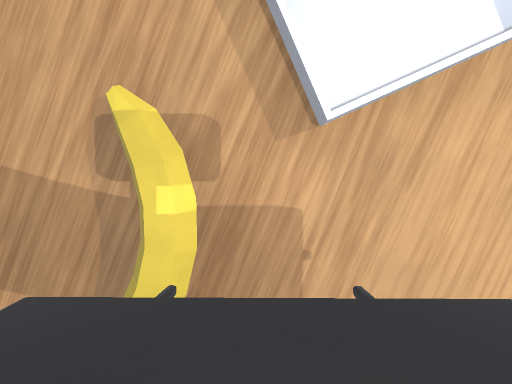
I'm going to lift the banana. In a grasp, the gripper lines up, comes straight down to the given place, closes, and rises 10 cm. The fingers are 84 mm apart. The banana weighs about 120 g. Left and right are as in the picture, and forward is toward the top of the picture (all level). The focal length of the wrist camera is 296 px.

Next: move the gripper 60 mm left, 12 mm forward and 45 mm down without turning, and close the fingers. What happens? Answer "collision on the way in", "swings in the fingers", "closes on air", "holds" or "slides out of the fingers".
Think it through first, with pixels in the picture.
Open fingertips: [102, 241] and [234, 241]
Their height above the table: 13 mm
Way in: clear.
The fingers overlap it by 18 mm from their tips.
Width at the pads: 35 mm
Once gripped, the pads press on it about 5° from head-on.
Weight: about 120 g
Center of mass: [151, 241], 11 mm horizontally from the middle of where it's gripped
The pads can hold that.
Answer: holds
